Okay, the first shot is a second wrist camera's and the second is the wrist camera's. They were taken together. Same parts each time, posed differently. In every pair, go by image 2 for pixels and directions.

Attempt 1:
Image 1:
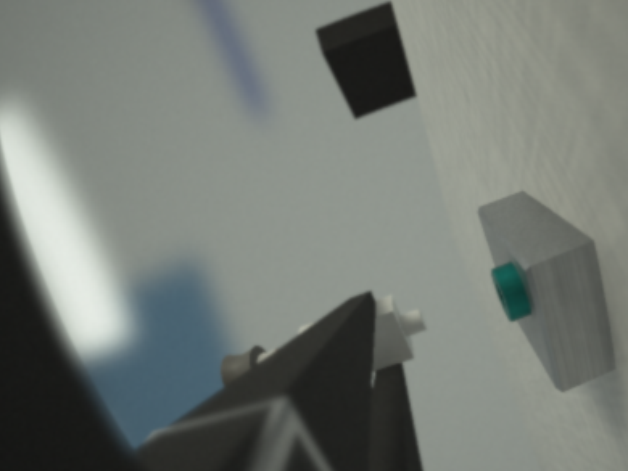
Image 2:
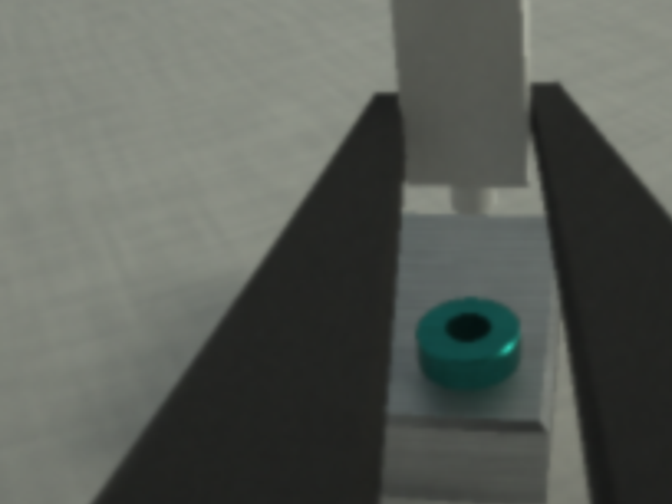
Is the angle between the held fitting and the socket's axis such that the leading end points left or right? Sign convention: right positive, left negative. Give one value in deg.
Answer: 0.0

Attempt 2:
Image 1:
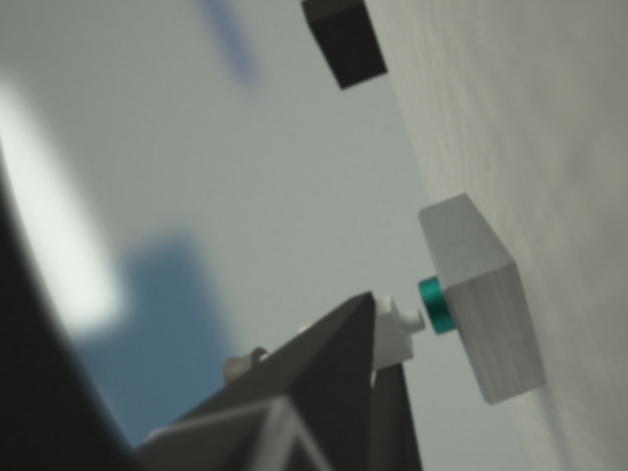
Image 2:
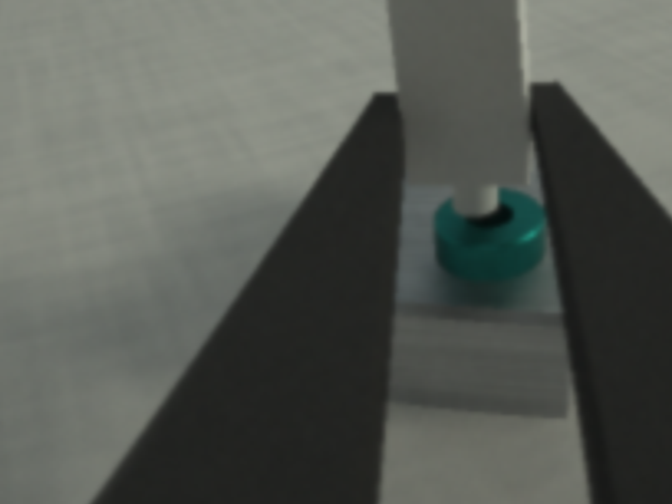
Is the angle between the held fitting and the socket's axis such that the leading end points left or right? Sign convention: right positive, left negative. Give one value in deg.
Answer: 1.5

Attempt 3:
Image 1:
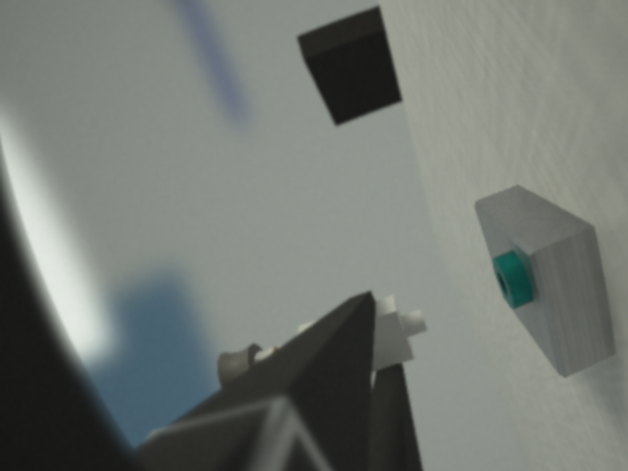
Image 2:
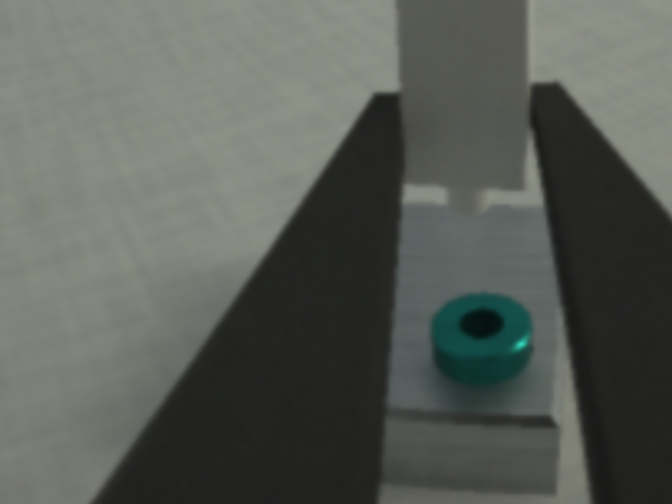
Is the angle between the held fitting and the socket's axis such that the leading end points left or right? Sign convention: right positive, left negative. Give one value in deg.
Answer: -2.4

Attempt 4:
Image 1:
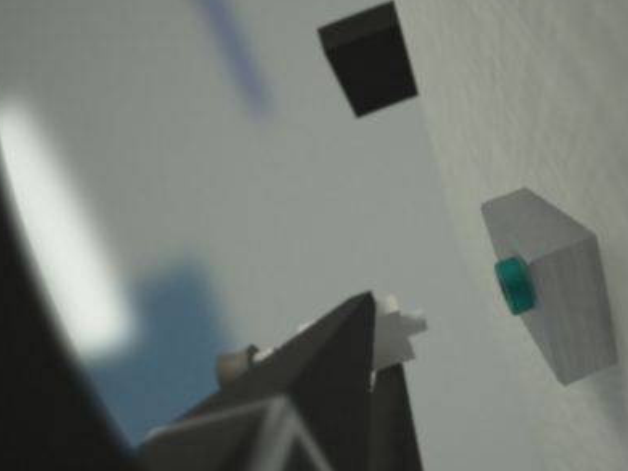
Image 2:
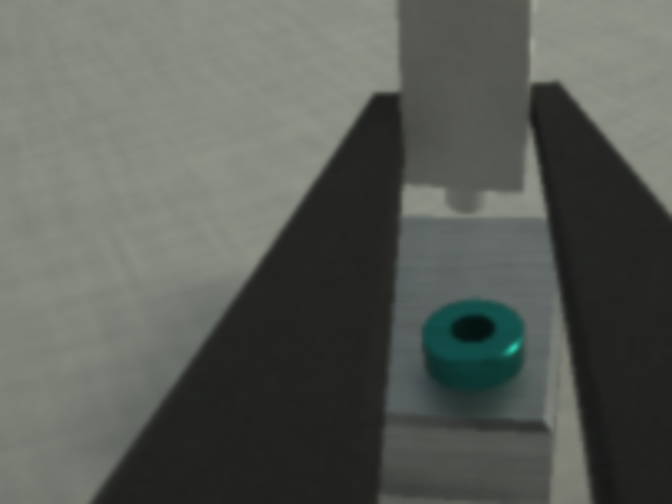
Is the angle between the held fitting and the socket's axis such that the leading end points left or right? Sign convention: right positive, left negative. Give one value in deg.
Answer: -3.1

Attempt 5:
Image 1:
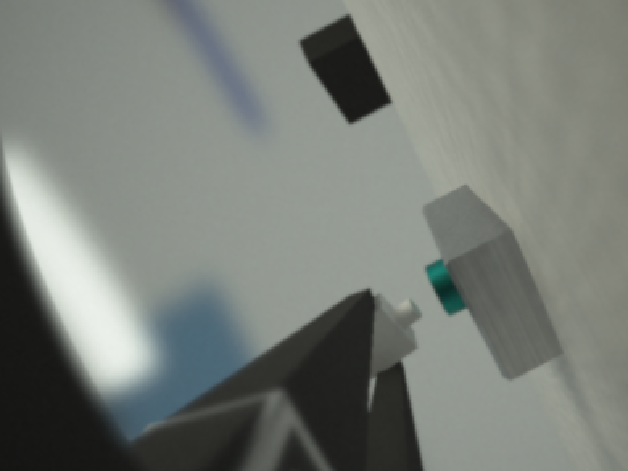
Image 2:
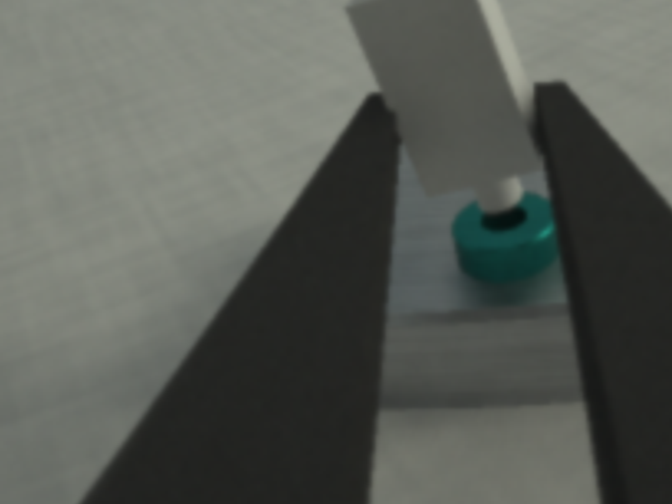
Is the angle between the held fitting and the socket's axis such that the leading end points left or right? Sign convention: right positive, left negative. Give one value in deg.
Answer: 9.9
